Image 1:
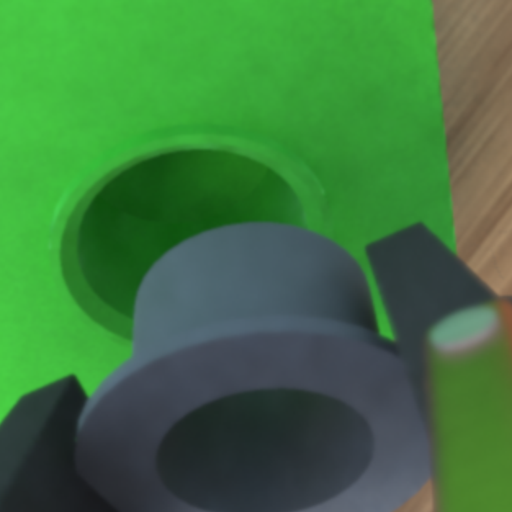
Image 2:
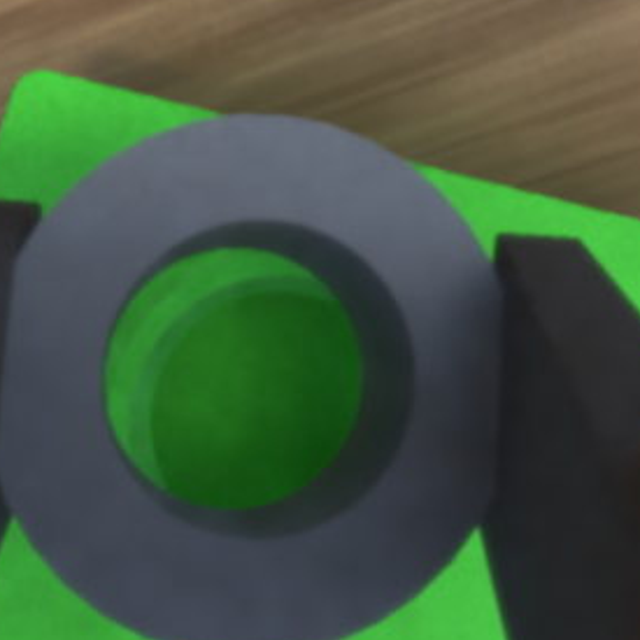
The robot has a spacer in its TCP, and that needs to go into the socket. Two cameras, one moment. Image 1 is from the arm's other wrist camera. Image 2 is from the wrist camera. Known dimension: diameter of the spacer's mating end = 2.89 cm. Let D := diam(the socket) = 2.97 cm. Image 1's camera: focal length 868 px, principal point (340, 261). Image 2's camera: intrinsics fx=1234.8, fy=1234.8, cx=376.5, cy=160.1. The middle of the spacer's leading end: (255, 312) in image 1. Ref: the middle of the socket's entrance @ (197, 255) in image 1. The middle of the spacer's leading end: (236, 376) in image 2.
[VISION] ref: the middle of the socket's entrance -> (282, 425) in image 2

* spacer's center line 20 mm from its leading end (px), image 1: (266, 447)
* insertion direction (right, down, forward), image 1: [-0.23, -0.63, 0.74]
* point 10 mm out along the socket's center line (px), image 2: (283, 429)
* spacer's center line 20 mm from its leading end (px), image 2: (260, 376)
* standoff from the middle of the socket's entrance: 9.4 mm
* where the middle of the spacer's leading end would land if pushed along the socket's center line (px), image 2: (237, 377)
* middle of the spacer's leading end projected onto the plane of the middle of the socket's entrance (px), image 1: (243, 264)
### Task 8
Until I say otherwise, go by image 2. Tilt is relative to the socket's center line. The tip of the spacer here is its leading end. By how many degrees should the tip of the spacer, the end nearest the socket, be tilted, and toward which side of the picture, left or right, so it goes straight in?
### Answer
6° to the right
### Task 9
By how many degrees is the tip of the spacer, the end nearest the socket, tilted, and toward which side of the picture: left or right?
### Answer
6° to the left
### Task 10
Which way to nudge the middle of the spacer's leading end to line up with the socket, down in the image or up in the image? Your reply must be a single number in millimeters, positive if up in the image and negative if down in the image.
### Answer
-4.7
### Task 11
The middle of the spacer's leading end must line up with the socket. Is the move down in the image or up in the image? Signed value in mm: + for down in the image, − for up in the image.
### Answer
4.7
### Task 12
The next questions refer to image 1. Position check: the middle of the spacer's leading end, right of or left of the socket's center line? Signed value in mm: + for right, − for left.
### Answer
5.6
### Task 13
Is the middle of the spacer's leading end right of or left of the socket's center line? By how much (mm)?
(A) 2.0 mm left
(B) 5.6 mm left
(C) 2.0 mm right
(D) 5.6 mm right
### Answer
D
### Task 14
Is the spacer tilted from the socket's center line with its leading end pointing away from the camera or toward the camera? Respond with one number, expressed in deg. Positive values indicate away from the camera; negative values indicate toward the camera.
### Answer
-2
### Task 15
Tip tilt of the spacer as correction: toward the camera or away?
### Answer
As correction, the tip should be tilted 2° away from the camera.
